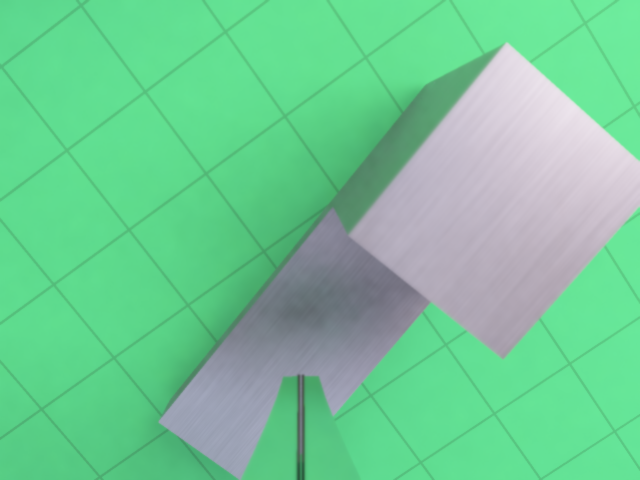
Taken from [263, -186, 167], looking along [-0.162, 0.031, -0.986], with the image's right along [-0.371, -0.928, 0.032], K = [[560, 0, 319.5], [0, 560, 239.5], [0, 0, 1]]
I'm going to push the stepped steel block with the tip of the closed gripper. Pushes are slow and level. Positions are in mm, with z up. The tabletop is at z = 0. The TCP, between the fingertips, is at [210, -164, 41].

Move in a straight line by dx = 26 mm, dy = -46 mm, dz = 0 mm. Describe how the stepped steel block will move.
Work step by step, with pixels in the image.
The push goes from [301, 392] to [445, 218].
In the image, it goes mostly up.
The center of mass is at [403, 245]. Projected to the push's height, it's at [416, 257].
The push's line passes through the center of mass.
Pushing up, through the center of mass, slides it with almost no turn.
Answer: It slides along with almost no turn.

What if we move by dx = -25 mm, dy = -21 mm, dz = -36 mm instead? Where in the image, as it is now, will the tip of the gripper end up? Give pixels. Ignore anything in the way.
[394, 385]

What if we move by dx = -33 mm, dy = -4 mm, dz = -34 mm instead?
[354, 433]

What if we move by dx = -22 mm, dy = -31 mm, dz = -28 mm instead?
[428, 377]

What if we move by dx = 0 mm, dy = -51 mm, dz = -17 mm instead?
[480, 295]

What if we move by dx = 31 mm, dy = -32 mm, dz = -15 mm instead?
[373, 216]
